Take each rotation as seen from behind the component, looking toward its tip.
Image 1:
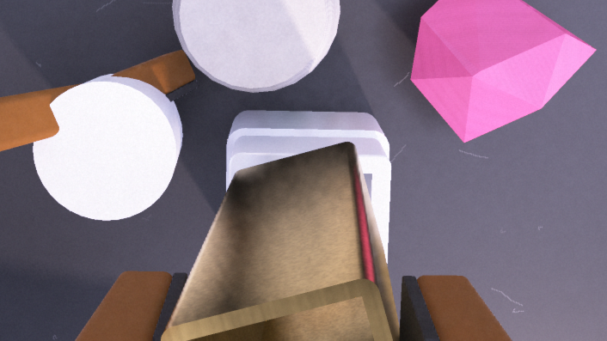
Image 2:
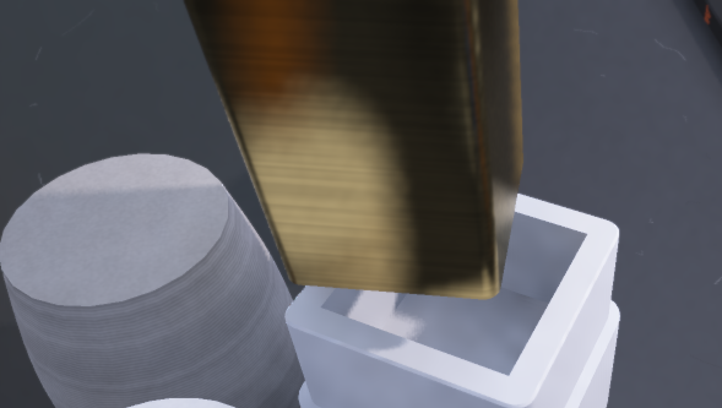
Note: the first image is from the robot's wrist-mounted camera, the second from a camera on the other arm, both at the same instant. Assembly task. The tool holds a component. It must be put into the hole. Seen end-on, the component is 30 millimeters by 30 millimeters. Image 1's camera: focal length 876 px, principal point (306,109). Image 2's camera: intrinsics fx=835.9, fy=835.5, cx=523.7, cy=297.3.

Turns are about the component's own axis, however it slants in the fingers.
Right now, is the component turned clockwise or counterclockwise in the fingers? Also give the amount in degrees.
16.8 degrees counterclockwise
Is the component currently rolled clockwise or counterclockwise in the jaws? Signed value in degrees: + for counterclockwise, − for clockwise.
+16.8
